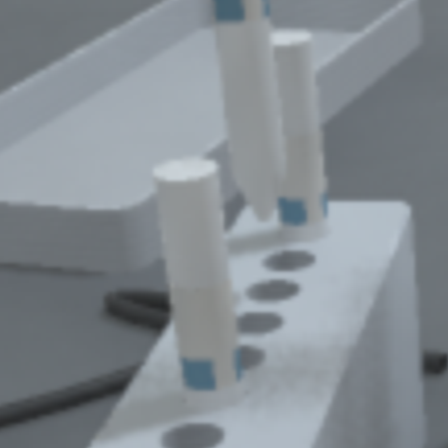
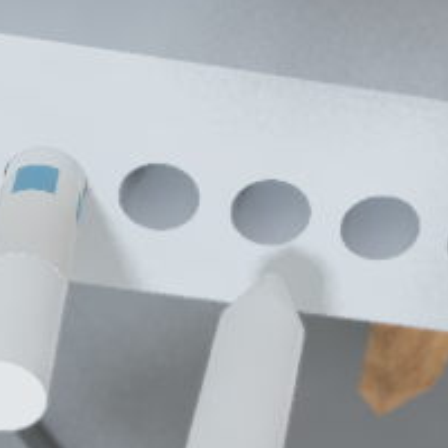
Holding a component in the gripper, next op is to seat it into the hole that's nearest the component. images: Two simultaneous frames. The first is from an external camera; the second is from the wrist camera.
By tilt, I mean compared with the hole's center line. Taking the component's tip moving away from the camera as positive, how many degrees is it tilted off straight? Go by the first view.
-9°

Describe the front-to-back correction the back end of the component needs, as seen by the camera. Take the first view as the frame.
Leaning toward the camera

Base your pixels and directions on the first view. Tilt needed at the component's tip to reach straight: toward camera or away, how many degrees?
Away, 9°
